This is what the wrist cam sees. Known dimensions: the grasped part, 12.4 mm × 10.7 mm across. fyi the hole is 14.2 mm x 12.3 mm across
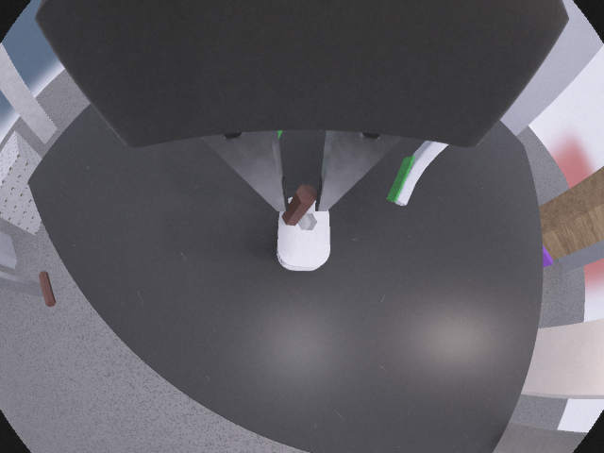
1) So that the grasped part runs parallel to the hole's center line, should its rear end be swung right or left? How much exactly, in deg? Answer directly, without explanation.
Left, 9 degrees

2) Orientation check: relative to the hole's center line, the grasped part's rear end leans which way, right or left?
Right

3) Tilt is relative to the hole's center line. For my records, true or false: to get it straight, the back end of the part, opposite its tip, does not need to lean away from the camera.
True

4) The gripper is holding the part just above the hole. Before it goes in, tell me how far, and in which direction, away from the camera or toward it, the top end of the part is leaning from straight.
3 degrees, away from the camera

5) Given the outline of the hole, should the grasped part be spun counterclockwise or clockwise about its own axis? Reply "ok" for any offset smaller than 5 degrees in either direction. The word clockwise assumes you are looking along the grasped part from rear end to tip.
ok
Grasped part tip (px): (290, 217)
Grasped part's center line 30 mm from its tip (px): (305, 197)
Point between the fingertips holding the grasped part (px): (302, 208)
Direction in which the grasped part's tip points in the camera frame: [-0.30, 0.33, 0.89]
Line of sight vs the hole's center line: 23 degrees
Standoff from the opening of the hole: 1.2 mm
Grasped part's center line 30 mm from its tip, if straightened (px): (296, 196)
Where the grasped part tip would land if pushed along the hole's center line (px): (290, 218)
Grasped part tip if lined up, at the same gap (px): (307, 220)
